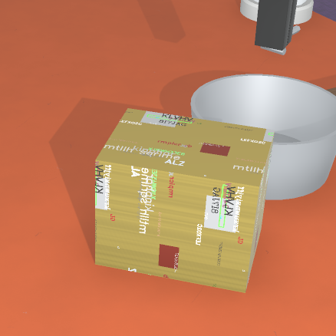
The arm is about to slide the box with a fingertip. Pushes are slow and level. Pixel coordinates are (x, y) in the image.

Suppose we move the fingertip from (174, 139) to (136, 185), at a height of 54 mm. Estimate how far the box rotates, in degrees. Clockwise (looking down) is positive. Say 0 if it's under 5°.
-49
